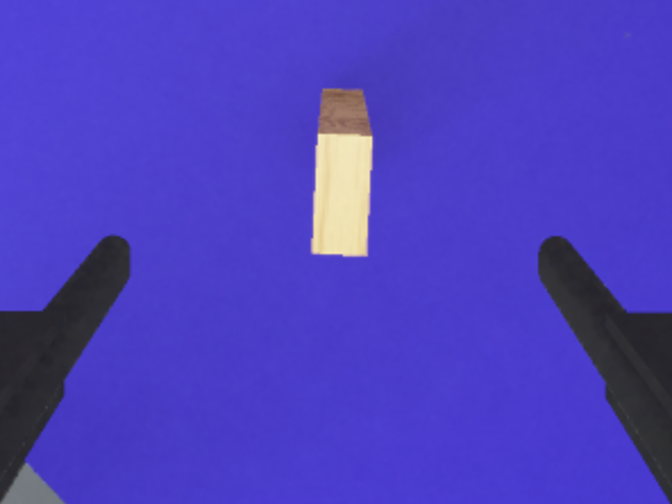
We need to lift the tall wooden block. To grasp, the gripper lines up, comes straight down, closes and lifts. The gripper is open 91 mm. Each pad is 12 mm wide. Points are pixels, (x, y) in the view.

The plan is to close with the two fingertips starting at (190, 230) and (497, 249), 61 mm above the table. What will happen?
It's held firmly, and lifts cleanly.
